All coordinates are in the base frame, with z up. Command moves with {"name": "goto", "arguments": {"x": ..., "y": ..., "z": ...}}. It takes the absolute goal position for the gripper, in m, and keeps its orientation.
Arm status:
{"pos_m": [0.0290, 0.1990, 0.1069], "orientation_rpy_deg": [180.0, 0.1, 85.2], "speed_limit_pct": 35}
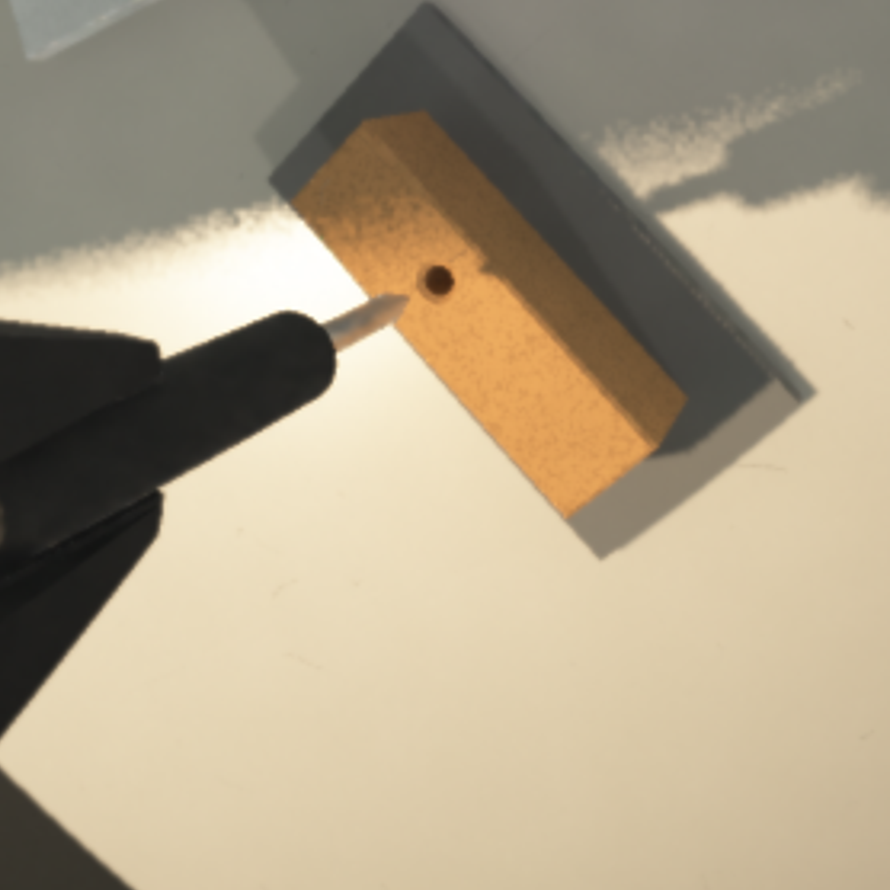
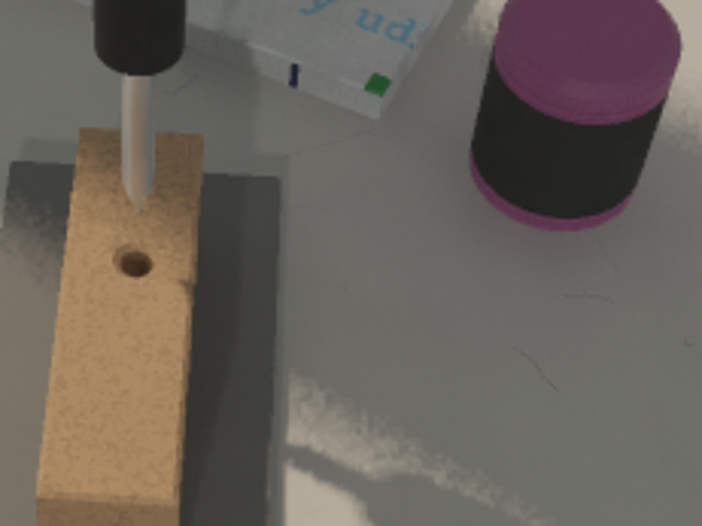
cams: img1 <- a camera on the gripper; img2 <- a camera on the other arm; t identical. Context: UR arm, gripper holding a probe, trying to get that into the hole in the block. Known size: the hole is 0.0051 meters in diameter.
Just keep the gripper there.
{"name": "goto", "arguments": {"x": 0.0290, "y": 0.1990, "z": 0.1069}}

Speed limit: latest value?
35%
